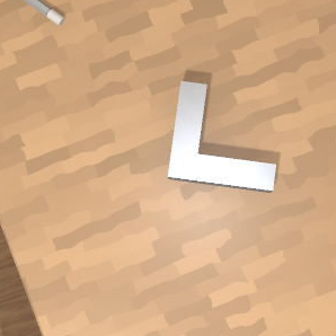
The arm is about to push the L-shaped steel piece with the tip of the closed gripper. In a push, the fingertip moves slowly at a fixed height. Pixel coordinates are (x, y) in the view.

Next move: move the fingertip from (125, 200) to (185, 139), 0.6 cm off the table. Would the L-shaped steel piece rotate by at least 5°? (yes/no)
yes
